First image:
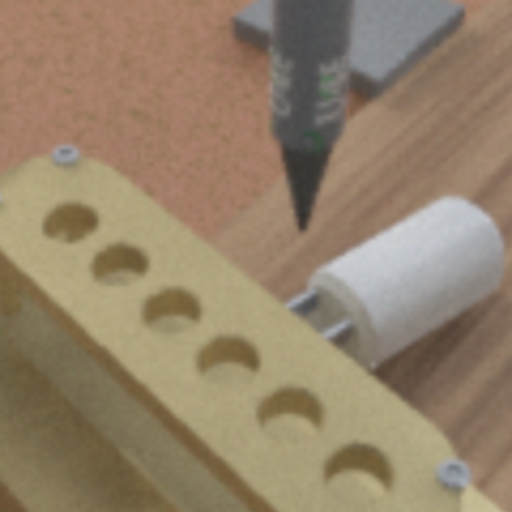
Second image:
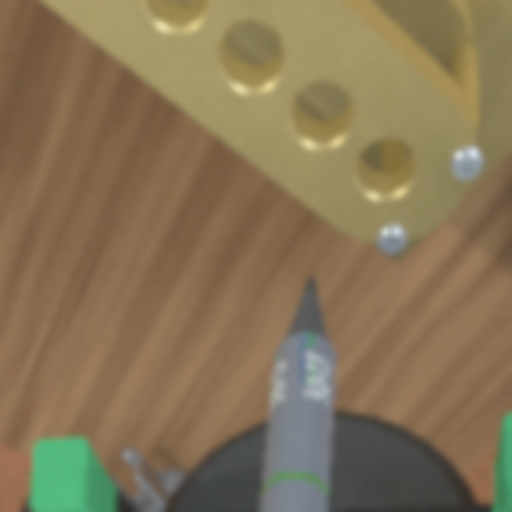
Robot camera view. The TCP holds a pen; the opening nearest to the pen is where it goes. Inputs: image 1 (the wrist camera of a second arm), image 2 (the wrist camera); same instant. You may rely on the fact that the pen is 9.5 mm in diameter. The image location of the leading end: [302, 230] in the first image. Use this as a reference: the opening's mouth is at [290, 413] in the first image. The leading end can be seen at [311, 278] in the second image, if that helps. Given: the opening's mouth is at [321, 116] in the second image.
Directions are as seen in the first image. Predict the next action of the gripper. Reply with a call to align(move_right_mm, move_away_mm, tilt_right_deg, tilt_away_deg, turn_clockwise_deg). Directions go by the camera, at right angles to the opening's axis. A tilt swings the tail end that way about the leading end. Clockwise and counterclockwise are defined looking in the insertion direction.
align(-0.2, 0.1, 0, 0, 0)
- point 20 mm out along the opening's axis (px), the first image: [294, 335]
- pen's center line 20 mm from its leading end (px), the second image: [304, 368]
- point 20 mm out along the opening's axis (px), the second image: [316, 189]
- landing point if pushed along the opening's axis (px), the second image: [322, 116]
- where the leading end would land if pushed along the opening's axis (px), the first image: [292, 414]
